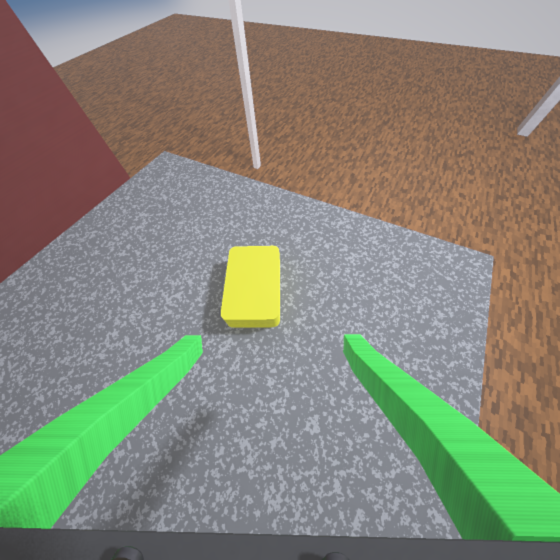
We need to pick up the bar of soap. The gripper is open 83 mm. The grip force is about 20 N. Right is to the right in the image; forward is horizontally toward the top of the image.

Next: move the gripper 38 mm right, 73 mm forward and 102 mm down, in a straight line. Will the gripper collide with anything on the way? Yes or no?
Yes
